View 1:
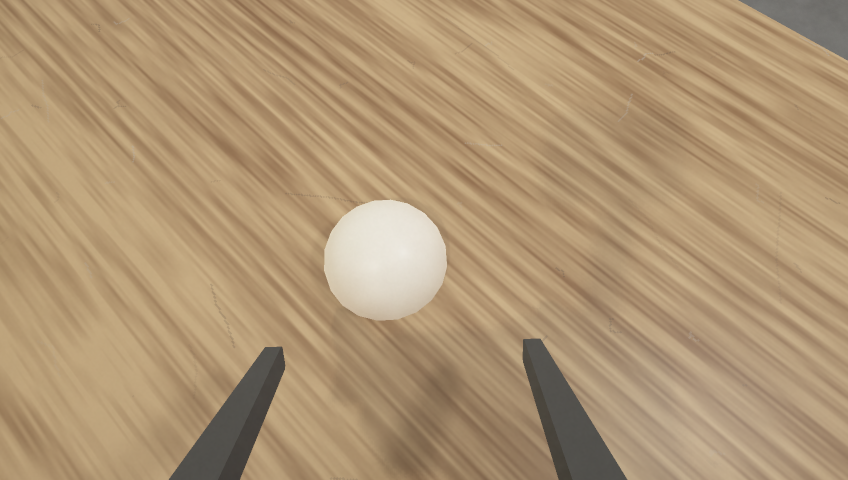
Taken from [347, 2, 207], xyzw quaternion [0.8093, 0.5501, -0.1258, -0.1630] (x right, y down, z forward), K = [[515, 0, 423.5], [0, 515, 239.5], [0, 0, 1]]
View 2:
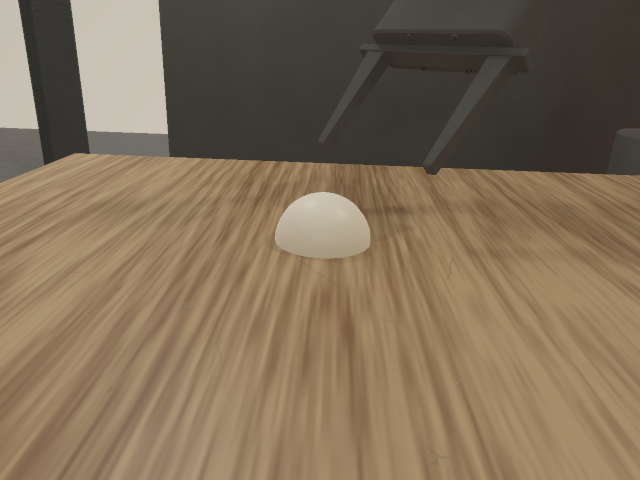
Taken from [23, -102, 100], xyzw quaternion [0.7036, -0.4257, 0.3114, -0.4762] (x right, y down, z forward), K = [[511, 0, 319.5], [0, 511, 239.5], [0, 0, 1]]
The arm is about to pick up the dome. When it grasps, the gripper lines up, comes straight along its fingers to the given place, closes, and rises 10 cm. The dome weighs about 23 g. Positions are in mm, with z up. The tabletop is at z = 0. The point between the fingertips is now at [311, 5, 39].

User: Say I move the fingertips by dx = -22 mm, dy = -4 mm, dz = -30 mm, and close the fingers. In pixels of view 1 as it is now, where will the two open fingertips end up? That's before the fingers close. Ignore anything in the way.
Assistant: [280, 322] and [477, 316]

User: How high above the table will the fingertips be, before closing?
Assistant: 8 mm

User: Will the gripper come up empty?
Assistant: Yes

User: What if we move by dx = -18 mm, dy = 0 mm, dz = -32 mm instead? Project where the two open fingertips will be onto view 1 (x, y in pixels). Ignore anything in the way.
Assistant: [294, 328] and [490, 322]
